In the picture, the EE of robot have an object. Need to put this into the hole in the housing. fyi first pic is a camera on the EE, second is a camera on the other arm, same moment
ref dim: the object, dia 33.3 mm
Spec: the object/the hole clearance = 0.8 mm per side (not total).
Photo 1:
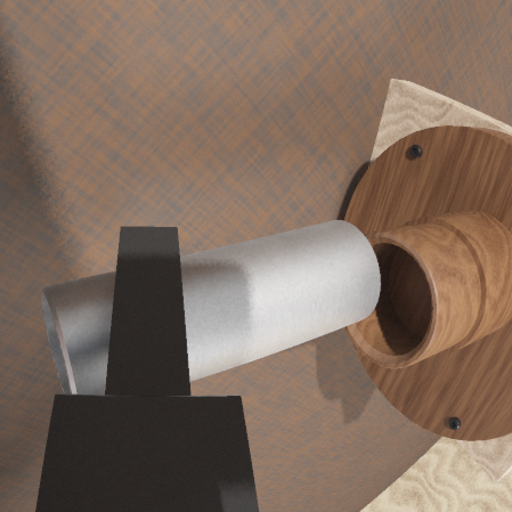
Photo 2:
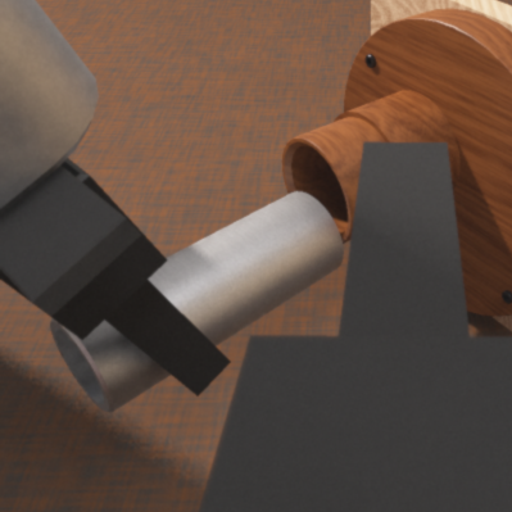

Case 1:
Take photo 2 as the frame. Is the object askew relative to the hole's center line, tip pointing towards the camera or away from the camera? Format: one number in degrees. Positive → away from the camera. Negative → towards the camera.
4

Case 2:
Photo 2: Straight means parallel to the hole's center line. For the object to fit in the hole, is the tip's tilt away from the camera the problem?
Yes

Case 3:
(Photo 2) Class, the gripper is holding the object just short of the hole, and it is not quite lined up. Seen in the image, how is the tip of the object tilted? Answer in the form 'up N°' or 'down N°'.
up 3°

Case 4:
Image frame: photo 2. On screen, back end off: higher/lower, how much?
Lower, 3°

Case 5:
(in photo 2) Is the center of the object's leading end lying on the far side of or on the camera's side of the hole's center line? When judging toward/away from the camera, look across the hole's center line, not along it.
Far side

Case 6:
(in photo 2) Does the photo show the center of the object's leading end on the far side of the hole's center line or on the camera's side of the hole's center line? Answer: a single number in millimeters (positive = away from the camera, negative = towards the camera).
11.5

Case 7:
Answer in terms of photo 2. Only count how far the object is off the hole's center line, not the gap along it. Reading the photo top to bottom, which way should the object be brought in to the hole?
Toward the top

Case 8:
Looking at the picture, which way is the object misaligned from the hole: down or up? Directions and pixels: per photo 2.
Down

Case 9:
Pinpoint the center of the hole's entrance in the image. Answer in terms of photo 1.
(382, 301)

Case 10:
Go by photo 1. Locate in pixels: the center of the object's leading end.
(343, 271)

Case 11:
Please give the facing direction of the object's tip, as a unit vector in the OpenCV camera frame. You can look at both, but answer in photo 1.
[0.93, -0.19, 0.32]

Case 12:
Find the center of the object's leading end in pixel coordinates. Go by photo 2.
(313, 231)

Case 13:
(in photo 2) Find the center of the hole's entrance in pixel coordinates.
(314, 193)

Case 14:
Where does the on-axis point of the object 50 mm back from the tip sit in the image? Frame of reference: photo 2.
(199, 297)

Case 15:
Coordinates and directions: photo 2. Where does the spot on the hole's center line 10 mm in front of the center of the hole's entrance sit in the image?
(291, 203)

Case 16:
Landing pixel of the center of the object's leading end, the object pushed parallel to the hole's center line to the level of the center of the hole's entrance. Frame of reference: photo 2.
(316, 230)

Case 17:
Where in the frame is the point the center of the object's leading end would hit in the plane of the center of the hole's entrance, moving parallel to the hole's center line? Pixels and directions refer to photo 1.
(347, 270)
